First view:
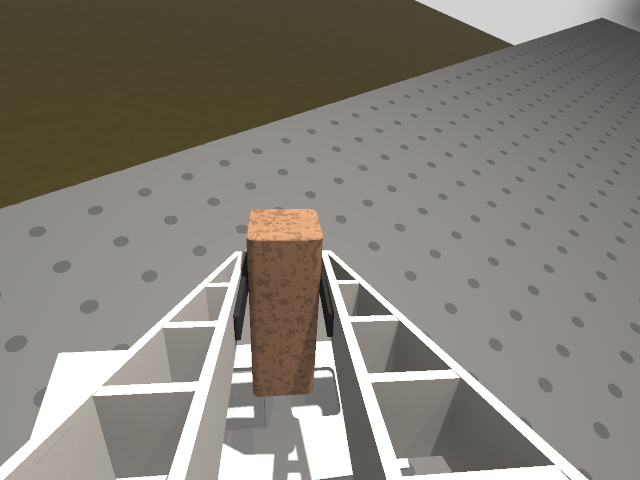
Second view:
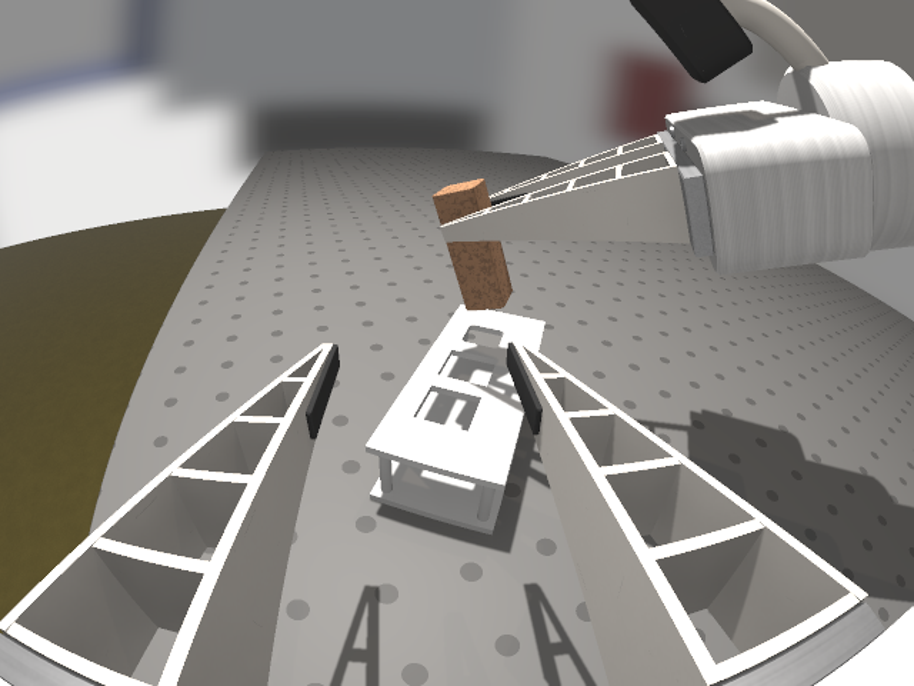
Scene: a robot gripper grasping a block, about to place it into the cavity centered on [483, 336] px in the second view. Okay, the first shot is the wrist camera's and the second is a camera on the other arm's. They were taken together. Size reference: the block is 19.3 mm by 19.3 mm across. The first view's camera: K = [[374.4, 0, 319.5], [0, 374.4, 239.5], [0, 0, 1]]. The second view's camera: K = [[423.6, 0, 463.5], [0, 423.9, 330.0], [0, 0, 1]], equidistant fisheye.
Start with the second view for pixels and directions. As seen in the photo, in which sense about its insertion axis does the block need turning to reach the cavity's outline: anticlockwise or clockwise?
anticlockwise
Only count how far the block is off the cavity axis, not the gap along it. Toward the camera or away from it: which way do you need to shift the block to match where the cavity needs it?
Away
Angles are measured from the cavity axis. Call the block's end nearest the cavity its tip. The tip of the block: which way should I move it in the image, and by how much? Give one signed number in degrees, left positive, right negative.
20°
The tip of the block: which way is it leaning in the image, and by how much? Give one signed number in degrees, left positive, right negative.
-20°
